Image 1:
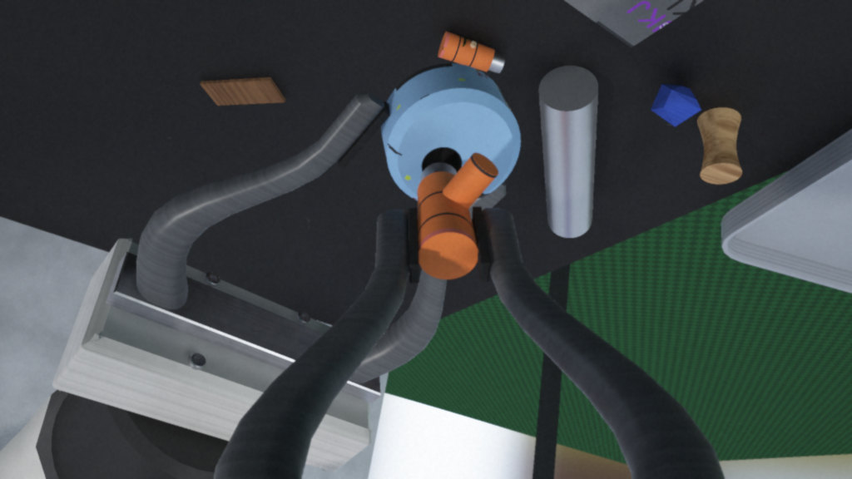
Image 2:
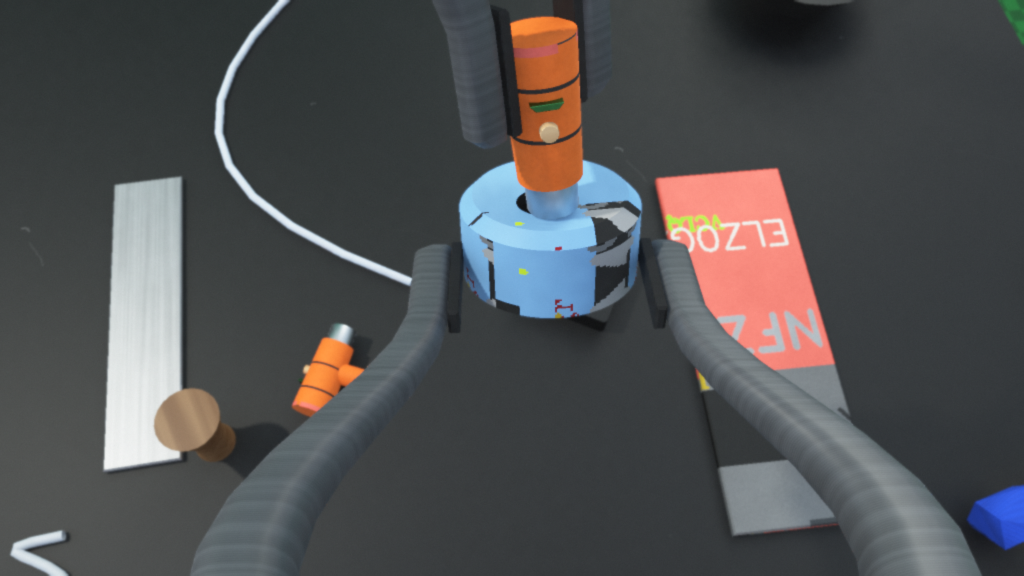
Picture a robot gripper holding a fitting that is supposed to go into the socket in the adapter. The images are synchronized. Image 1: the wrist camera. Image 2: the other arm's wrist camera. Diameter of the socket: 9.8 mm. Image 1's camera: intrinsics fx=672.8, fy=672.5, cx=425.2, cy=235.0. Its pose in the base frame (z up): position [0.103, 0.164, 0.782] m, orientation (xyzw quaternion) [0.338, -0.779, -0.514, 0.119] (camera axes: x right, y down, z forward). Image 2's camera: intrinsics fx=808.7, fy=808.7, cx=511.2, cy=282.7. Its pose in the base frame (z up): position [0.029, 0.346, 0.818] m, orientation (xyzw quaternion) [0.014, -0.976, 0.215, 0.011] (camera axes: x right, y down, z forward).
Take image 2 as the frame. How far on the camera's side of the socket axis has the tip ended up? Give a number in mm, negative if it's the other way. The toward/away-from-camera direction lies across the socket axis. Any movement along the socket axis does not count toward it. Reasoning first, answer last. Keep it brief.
Image 2: tip at (553, 206), socket at (544, 201)
Image 1: tip at (439, 177), socket at (441, 164)
Let g be the gap along the axis, d the offset away from image 2's camera, and s the offset to the right in image 2
s ≈ 1.6 mm
In image 2 it looks -0.7 mm out along the axis: 0.88 g + 0.48 d = -0.7
In image 1 it looks -1.5 mm across the axis (right is positive): 0.85 d + 0.53 s = -1.5
Solving: g = 0.7 mm, d = -2.8 mm
So: 2.8
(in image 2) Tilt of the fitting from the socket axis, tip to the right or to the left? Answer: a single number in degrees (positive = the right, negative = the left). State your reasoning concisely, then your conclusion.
Tip at (553, 206)
30 mm back along its center line: (536, 34)
If it were straight, that would be at (554, 29)
The difference has a component of 18.0 px to the left
At about 6.71 px/mm, that's 18.0 / 6.71 = 2.7 mm
Its rear end leans asin(2.7 / 30) = 5° that way, so its tip points to the right
So: 5
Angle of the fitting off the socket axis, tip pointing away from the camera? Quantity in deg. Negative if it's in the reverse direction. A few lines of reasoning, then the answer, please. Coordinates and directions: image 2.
If it were straight, the fitting would be seen about 61° from end-on
It's seen about 58° from end-on
Its rear end leans 61 - 58 = 3° nearer to the camera, so its tip points further from the camera
So: 3
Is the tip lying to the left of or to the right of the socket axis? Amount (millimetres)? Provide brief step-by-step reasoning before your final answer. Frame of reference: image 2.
Tip at (553, 206), socket at (544, 201)
Gap along the axis ≈ 0.7 mm
Pushed straight in, it lands at (553, 209)
Its miss has a component of 9.0 px to the right
Scale that way ≈ 5.8 px/mm
Offset = 9.0 / 5.8 = 1.6 mm
So: right, 1.6 mm
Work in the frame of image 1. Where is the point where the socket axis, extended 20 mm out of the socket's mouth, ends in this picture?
(457, 213)
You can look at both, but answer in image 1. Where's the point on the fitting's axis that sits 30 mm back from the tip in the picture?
(448, 255)
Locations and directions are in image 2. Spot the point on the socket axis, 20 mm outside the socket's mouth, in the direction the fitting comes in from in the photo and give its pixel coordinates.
(543, 91)
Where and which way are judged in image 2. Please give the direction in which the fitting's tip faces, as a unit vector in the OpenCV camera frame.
[0.12, 0.79, 0.60]
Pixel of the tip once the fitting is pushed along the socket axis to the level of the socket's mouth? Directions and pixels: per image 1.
(438, 176)
